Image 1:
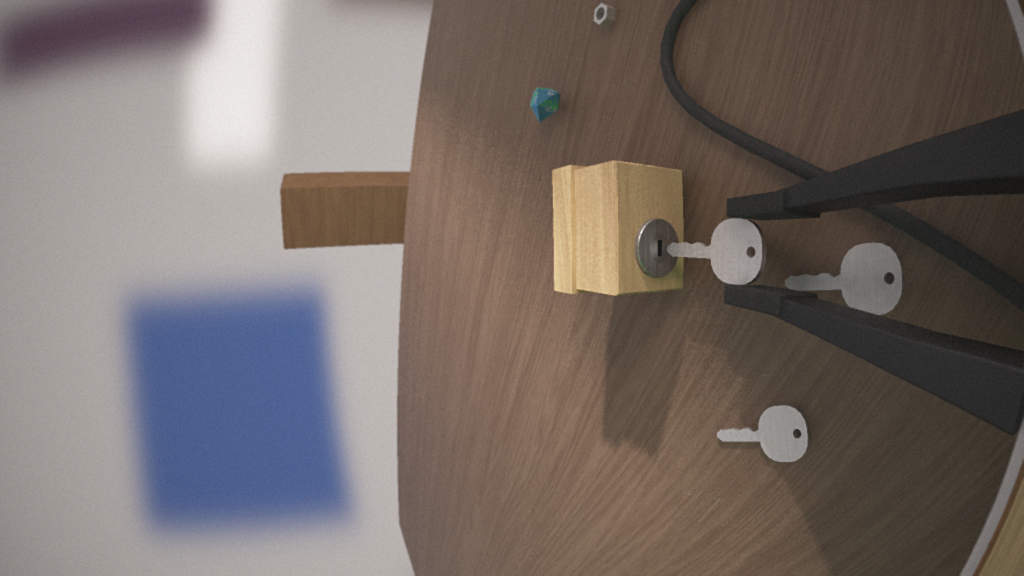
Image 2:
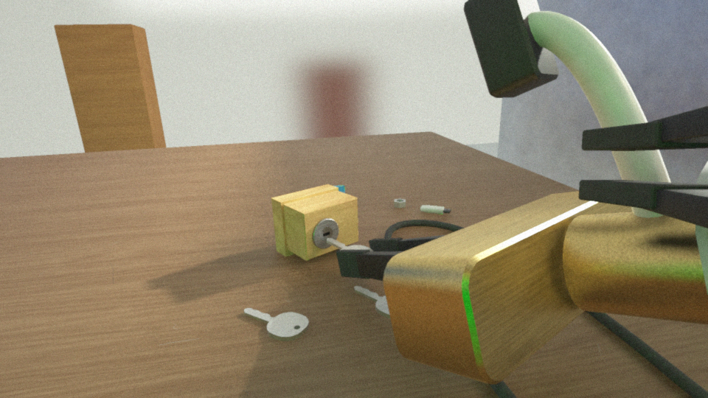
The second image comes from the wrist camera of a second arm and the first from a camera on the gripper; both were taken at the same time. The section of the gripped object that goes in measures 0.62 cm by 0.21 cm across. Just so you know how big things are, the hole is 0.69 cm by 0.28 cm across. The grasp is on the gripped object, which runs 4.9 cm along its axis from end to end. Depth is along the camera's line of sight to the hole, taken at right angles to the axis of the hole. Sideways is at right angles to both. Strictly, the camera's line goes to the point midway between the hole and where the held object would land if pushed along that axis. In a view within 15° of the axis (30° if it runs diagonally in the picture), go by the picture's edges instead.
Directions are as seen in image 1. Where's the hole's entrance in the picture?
(659, 248)
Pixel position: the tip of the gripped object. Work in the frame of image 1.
(668, 248)
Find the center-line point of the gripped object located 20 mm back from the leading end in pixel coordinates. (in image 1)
(704, 250)
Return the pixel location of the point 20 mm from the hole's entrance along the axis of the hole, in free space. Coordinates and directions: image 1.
(694, 249)
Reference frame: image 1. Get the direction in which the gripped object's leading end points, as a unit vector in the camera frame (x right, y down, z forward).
[-0.42, -0.09, 0.90]
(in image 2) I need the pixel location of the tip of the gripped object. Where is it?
(327, 239)
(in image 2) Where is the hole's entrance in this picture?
(326, 234)
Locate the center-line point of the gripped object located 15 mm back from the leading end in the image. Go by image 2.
(338, 244)
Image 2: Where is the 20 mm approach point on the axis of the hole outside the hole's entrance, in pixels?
(341, 241)
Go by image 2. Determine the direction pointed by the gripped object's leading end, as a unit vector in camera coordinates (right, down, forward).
[-0.64, -0.23, 0.73]
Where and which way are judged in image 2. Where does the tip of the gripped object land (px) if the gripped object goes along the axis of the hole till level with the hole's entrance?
(326, 238)
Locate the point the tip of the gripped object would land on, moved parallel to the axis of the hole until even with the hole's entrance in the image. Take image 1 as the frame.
(666, 248)
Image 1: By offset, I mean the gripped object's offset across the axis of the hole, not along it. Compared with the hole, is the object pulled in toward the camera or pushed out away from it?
Pushed out
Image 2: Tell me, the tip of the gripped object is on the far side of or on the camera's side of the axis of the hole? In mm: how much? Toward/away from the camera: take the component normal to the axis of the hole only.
2 mm to the far side
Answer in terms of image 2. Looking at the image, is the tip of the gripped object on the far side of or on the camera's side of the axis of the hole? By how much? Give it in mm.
2 mm to the far side
